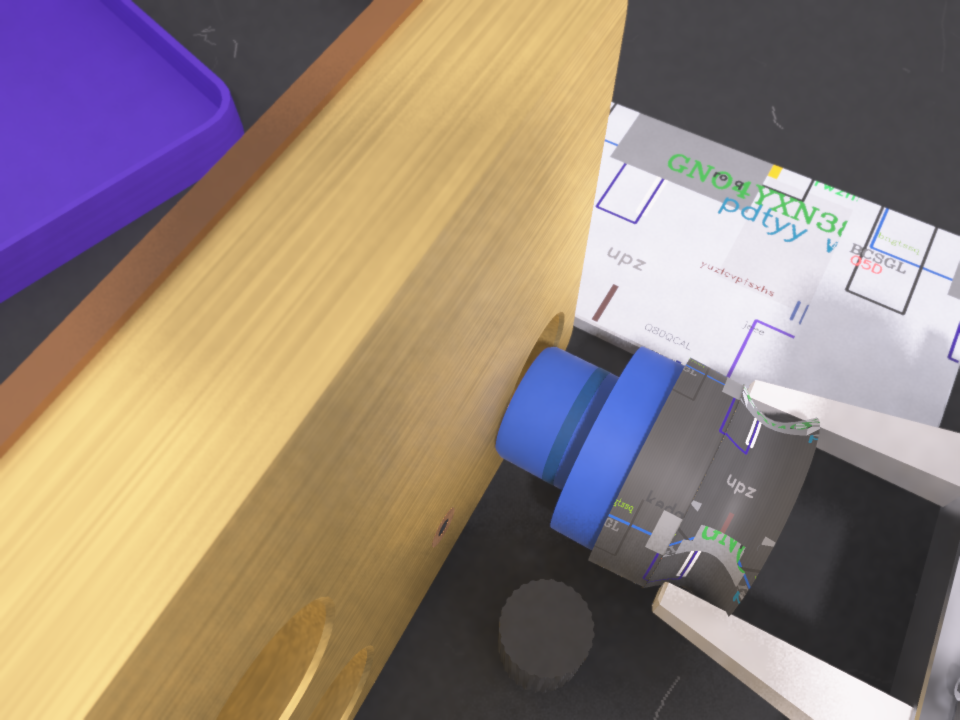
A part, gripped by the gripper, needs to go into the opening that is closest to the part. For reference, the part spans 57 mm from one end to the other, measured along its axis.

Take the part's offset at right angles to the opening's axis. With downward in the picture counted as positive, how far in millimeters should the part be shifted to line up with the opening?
-6.9 mm
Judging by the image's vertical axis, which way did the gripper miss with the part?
Down
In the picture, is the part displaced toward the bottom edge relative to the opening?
Yes
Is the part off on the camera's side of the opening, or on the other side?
the camera's side
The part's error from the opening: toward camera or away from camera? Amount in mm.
Toward camera, 4.1 mm.
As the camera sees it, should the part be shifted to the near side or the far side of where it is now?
the far side
